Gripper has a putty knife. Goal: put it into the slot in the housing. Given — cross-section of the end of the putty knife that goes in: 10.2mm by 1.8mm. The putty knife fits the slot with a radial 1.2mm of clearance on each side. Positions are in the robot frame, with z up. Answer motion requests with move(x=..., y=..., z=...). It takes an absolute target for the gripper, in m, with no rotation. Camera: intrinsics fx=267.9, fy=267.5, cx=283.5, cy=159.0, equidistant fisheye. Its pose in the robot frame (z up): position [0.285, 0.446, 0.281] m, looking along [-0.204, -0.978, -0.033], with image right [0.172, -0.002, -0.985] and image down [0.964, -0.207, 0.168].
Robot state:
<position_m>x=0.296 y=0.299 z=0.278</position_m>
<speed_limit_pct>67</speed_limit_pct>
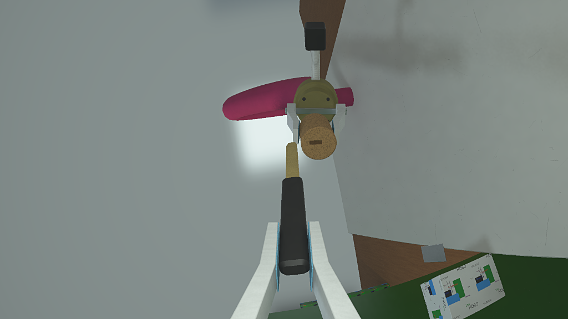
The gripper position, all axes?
x=0.296 y=0.299 z=0.278

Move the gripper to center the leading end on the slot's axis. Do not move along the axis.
move(x=0.301, y=0.298, z=0.254)

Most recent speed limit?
67%
